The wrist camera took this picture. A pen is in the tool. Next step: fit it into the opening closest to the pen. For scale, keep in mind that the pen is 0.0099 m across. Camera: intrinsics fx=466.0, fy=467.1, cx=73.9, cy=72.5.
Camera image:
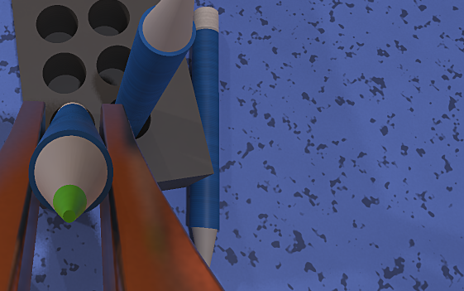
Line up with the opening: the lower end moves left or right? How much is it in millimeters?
left, 0.1 mm
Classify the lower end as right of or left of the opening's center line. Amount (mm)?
right, 0.1 mm
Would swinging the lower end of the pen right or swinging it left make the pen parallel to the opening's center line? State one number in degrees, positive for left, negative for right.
0
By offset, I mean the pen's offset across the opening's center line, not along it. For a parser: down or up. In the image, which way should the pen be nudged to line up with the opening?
down
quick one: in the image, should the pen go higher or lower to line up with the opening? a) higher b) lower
b
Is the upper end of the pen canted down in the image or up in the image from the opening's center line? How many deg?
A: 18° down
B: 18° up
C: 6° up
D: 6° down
A
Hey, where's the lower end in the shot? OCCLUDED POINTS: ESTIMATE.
(72, 119)
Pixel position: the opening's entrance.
(72, 125)
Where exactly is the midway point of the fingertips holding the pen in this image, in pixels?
(72, 128)
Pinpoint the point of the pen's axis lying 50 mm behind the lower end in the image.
(72, 139)
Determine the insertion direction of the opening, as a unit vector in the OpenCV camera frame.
[0.00, 0.34, 0.94]
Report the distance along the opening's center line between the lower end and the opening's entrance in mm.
Can't tell exactly when looking along the axis: probably 0 to 8 mm. A look from the side would help.
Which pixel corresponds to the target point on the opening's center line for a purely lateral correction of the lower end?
(72, 124)
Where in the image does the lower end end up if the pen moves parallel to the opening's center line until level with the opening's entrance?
(72, 120)
